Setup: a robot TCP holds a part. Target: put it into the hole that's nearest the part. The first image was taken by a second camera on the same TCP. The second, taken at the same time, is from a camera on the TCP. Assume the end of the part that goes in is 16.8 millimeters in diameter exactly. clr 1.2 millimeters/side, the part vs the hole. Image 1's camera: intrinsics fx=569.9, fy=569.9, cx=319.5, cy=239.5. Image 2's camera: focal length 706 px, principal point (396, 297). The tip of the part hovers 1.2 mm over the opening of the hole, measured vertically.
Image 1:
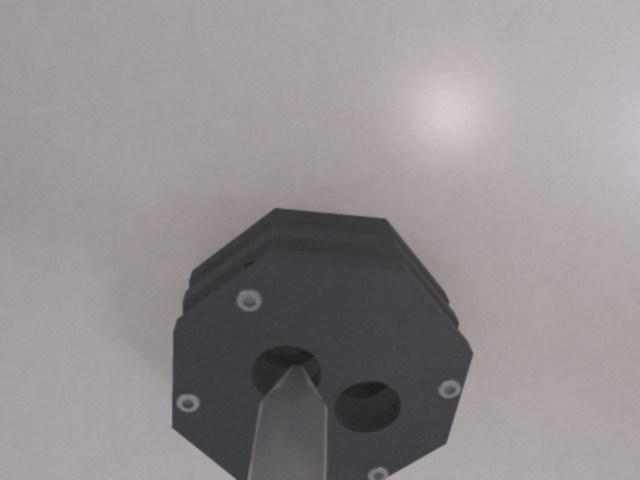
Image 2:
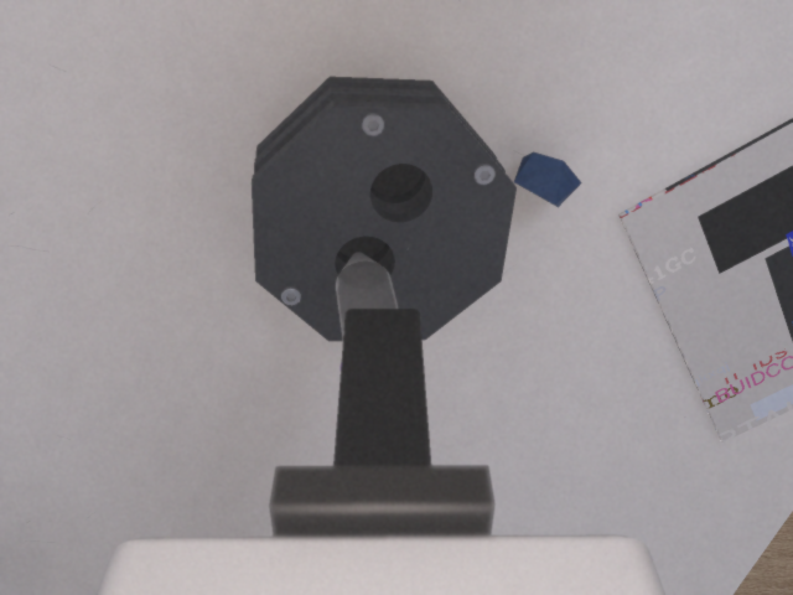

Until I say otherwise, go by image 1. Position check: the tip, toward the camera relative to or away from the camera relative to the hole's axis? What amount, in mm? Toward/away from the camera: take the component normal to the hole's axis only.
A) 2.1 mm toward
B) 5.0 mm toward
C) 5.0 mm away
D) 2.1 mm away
A
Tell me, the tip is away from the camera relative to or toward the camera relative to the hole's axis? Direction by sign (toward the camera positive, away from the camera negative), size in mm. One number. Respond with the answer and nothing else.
2.1
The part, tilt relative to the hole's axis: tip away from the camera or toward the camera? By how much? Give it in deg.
Toward, 2°
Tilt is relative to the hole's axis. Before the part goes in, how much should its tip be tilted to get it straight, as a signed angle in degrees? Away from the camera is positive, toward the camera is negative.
+2°
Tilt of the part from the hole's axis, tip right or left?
Right
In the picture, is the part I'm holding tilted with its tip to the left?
No
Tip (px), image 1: (297, 370)
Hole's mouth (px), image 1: (286, 374)
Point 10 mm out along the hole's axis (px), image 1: (286, 399)
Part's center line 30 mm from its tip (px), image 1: (288, 461)
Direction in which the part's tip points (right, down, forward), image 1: [0.03, -0.47, 0.88]
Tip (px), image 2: (358, 257)
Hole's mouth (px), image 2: (365, 263)
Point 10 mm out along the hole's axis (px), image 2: (367, 278)
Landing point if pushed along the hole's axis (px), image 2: (358, 255)
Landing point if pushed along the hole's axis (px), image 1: (297, 367)
